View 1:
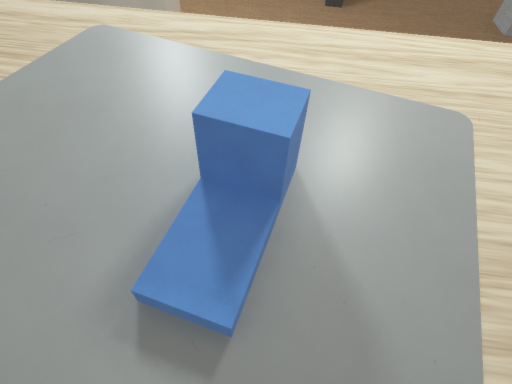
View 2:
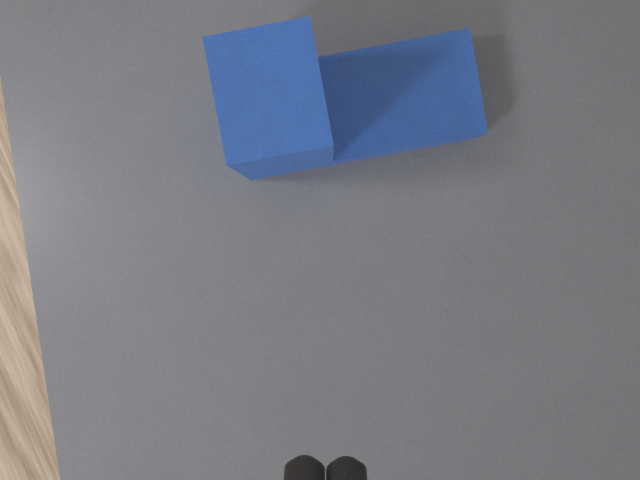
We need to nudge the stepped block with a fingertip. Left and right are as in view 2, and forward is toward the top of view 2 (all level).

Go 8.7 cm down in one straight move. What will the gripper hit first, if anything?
Nothing
